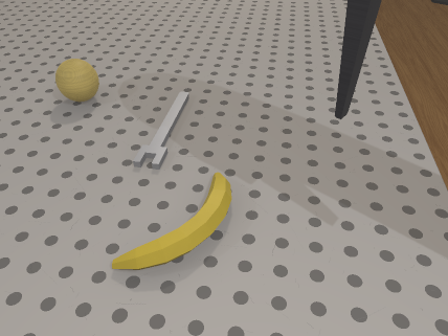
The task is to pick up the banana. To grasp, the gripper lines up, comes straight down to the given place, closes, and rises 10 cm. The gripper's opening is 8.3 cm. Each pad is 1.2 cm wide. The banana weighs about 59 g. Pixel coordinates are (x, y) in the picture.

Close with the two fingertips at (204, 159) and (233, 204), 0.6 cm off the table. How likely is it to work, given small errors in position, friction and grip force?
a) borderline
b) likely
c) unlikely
c
